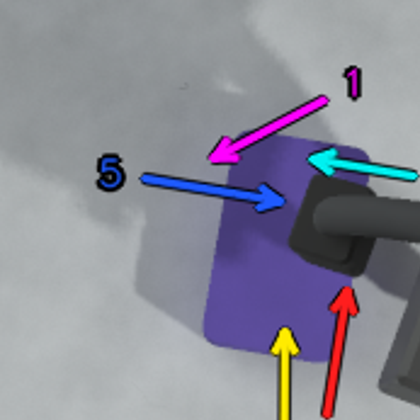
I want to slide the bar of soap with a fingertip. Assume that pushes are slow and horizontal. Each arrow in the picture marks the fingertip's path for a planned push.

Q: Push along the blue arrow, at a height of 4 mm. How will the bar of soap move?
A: It slides, and turns clockwise by about 30° (seen from above).
